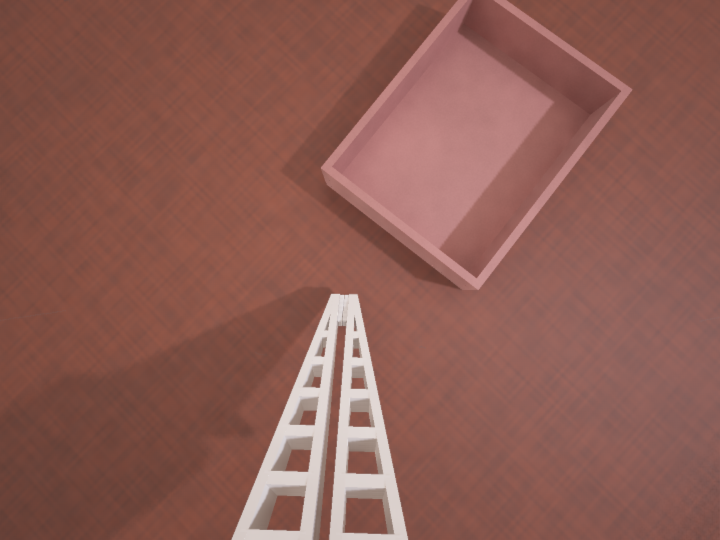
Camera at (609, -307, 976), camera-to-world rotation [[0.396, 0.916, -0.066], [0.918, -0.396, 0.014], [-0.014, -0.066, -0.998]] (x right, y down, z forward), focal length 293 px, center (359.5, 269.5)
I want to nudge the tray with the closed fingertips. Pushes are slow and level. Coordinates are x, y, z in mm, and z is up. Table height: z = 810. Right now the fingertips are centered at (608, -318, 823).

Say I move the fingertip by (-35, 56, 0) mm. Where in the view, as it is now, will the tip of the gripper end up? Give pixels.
(416, 194)

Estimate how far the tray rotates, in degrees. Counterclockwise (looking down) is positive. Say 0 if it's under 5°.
0
